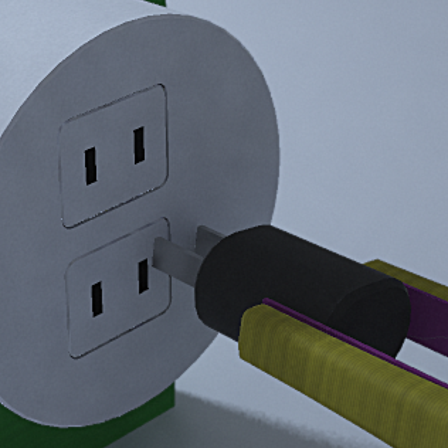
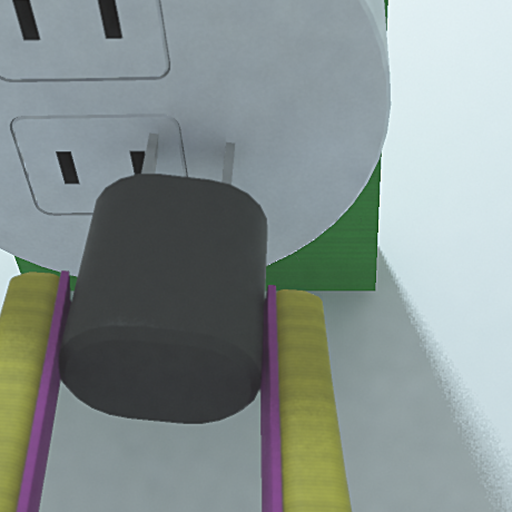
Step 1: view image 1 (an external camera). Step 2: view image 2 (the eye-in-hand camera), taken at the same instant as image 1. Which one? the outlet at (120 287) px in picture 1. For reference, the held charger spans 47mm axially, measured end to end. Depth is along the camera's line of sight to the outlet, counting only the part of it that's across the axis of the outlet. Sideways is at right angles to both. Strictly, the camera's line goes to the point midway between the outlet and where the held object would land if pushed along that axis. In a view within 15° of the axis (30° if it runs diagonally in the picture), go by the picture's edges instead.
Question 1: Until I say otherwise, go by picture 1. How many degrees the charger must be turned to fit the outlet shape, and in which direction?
10.4° counterclockwise
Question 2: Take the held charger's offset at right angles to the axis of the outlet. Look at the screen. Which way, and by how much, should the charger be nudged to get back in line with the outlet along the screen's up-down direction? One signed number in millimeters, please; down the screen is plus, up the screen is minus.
+13.1 mm
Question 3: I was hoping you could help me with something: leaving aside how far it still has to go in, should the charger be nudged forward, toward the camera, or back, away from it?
forward
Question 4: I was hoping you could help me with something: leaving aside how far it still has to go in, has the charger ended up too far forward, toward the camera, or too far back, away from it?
back
